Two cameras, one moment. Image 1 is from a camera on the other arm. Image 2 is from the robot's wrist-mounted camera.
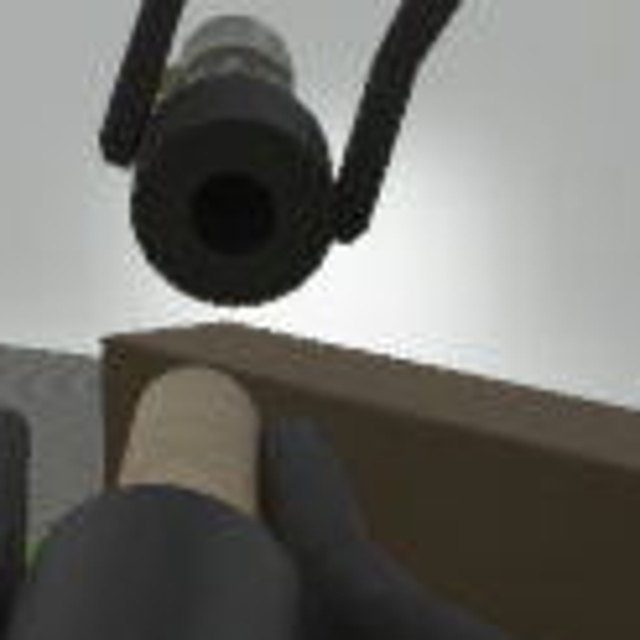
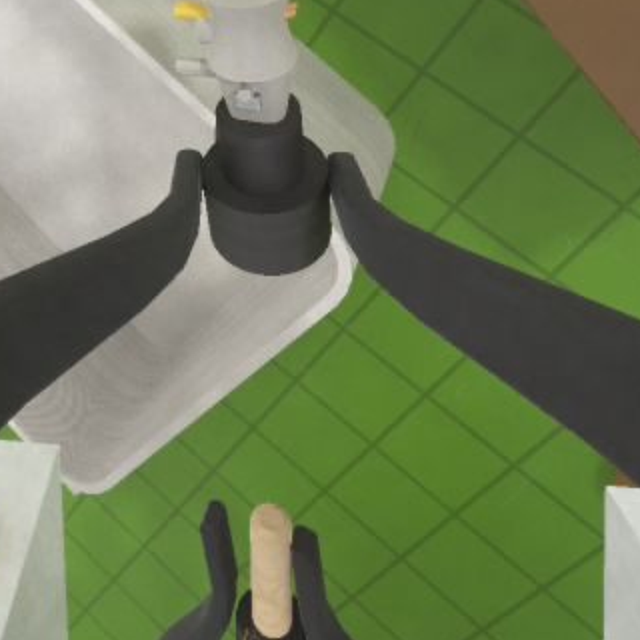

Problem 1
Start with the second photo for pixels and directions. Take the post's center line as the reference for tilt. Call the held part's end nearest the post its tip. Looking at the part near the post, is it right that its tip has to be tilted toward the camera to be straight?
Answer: Yes
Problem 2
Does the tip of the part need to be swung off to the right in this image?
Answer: No.
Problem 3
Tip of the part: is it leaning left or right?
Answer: Right.
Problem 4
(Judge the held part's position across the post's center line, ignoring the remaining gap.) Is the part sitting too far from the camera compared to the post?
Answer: Yes
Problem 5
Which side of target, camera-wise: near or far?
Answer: Far.
